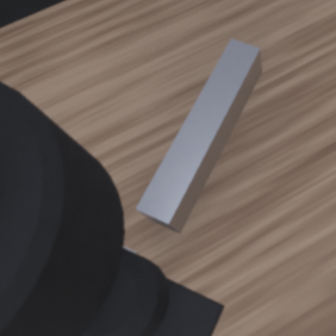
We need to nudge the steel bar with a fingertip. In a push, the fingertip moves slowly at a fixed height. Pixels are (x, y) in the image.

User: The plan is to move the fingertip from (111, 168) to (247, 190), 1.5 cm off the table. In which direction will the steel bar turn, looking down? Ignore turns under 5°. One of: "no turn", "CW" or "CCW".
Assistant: CCW
